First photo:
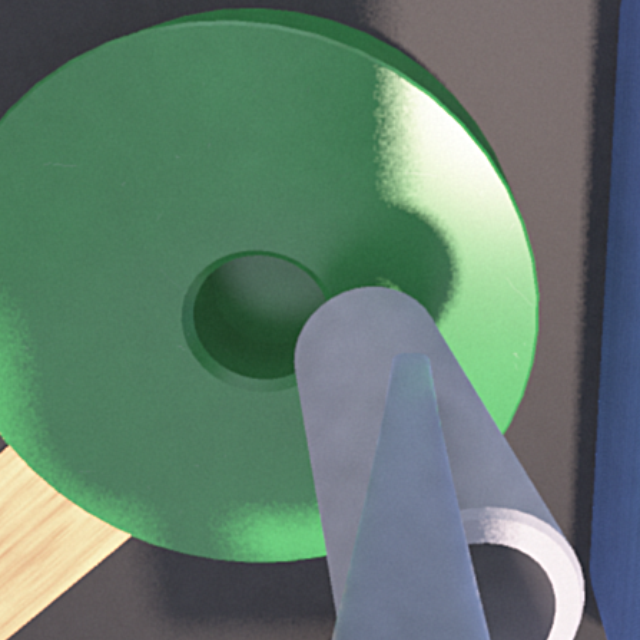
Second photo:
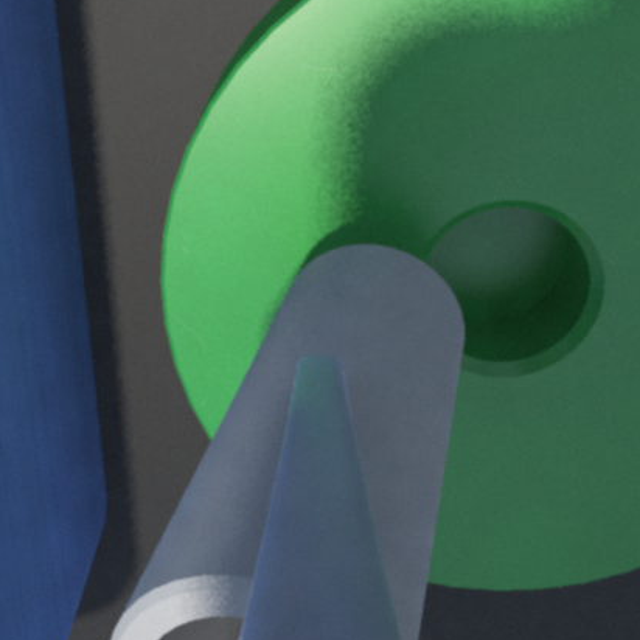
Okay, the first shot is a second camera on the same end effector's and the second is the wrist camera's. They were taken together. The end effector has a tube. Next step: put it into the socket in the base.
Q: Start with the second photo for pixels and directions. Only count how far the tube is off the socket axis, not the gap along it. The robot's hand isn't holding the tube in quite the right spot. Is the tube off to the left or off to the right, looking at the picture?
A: It's off to the left.
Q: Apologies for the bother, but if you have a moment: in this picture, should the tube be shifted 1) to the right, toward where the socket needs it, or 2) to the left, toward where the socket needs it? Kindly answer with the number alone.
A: 1
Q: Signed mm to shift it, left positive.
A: -21.9 mm
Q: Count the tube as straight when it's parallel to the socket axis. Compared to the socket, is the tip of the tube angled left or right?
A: Right.
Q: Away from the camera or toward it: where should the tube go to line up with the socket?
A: Away from it
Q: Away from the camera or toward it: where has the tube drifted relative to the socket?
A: Toward it
